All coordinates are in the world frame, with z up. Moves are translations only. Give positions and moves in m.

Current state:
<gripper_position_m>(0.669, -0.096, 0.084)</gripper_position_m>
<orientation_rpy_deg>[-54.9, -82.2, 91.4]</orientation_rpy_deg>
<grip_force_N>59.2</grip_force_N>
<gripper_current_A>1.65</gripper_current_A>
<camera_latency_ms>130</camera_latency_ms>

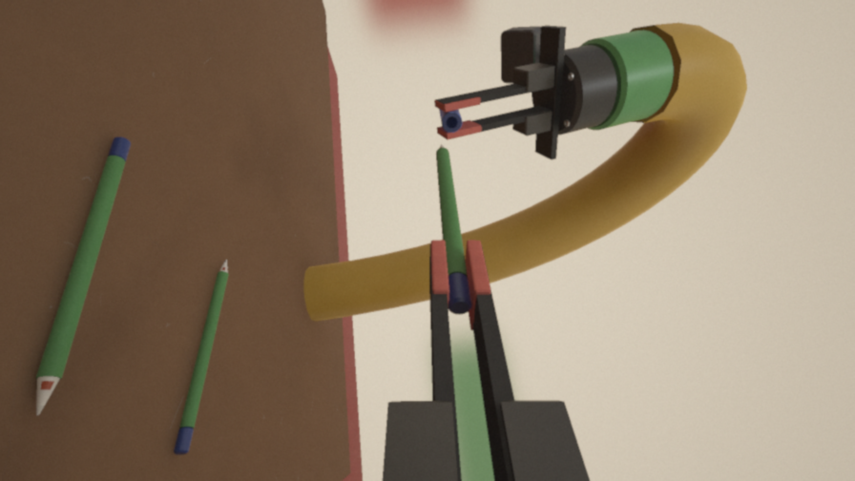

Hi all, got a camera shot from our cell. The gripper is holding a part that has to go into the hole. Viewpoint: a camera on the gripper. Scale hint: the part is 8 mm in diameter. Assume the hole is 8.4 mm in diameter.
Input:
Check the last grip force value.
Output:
59.2 N
